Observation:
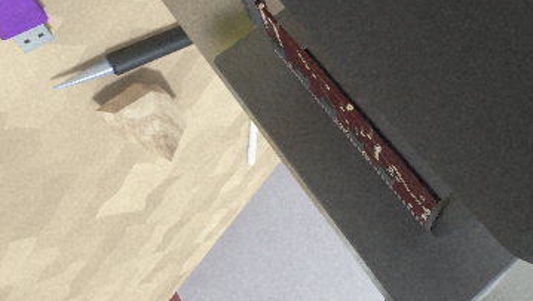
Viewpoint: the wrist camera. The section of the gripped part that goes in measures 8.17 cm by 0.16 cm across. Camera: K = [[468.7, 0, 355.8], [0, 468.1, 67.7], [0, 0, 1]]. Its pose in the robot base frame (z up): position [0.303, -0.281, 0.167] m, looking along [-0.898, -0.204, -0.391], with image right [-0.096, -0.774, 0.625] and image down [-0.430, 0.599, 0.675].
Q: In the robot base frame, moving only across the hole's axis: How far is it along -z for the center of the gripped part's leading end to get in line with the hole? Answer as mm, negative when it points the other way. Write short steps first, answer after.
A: Move right ≈ 9.8 mm, along [0.00, -0.92, 0.40]
Move to the far side ≈ -0.8 mm, along [0.00, -0.40, -0.92]
z: 9.8 × 0.4 + -0.8 × -0.92 = 4.7 mm
Answer: -4.7
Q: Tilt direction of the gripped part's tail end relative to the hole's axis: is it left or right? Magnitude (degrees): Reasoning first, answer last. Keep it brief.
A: Leading end at [344, 129]
30 mm back along its center line: [336, 93]
If it were straight, that would be at [331, 96]
The difference has a component of 5.6 px right
At about 3.56 px/mm, that's 5.6 / 3.56 = 1.6 mm
Its tail end leans asin(1.6 / 30) = 3° that way, so its leading end points left
Answer: right, 3°
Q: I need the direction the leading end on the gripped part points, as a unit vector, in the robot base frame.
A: [-1.00, 0.05, -0.01]
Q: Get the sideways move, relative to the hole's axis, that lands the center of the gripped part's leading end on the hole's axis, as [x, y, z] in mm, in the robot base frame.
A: [0.0, -8.7, 4.7]
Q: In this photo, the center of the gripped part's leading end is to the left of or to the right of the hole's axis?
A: left
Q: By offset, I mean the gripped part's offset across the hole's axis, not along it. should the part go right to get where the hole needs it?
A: yes
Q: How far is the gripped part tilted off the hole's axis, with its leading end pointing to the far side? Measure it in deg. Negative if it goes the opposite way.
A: -1
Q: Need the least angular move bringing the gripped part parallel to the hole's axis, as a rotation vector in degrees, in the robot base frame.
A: [0, 1, 3]
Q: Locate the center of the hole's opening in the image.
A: [373, 126]
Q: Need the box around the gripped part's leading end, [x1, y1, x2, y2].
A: [277, 51, 424, 224]
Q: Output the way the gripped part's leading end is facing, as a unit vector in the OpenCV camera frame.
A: [0.05, 0.45, 0.89]
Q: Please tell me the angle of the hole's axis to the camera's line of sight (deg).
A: 19°
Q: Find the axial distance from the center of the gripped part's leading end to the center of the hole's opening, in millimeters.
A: 3.2 mm
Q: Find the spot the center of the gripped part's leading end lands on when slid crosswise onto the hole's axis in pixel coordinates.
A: [372, 123]
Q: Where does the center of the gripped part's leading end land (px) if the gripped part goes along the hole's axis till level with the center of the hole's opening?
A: [345, 132]
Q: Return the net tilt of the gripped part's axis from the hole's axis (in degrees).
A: 3°
